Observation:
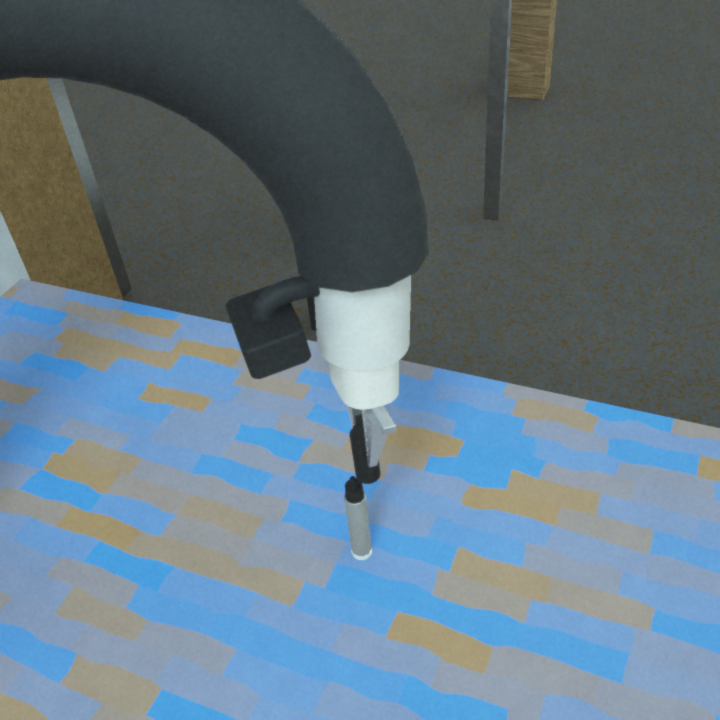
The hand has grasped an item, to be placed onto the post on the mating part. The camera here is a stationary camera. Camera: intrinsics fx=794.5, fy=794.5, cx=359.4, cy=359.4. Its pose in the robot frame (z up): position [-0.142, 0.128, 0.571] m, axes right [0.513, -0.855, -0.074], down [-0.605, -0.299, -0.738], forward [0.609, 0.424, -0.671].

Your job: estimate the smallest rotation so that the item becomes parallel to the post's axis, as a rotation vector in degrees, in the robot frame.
[3, -1, 0]
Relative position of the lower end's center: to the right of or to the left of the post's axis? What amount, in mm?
11.7 mm right
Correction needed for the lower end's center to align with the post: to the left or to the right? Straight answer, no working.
left
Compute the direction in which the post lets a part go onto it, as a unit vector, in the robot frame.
[0.00, 0.00, -1.00]
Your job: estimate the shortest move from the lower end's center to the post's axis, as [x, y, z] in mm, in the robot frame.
[-7.8, 8.8, 0.0]
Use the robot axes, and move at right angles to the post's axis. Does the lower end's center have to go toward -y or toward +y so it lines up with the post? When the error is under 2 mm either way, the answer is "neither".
+y
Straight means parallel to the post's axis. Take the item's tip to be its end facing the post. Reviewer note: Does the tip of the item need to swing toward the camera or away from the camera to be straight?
The tip needs to swing 2° away from the camera.
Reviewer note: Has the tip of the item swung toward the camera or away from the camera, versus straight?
The tip has swung 2° toward the camera.
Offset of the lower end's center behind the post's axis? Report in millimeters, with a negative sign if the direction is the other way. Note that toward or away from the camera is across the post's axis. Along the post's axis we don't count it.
1.1
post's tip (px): (352, 478)
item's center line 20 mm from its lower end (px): (365, 456)
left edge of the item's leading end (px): (355, 476)
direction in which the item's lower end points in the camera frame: [0.10, 0.76, 0.64]
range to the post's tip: 59.0 cm
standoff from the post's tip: 0.6 mm
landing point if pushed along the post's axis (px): (368, 475)
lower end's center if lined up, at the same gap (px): (352, 477)
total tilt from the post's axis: 3°
